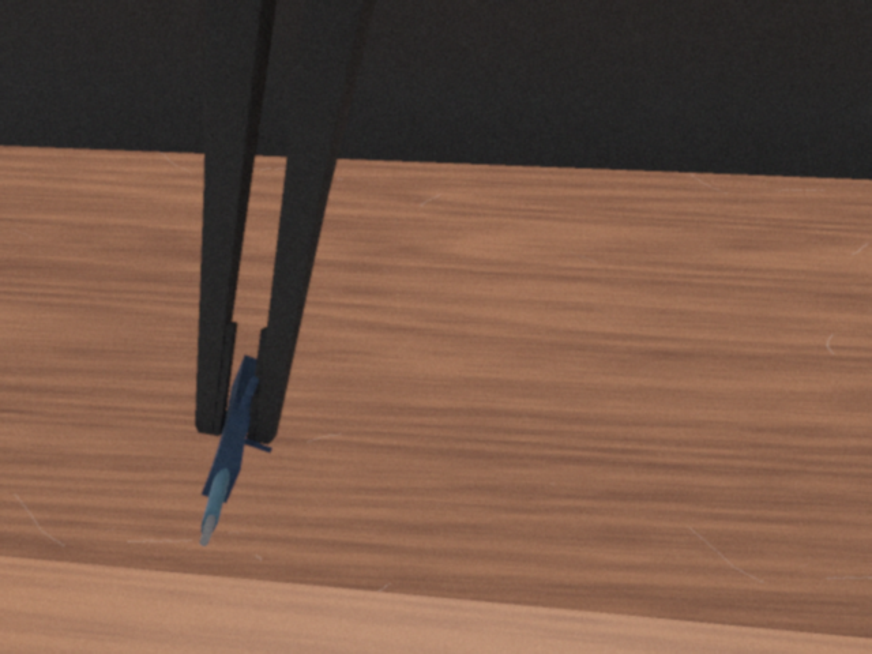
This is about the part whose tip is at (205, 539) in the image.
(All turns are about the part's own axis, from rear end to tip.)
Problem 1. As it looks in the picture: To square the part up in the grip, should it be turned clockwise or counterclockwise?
counterclockwise
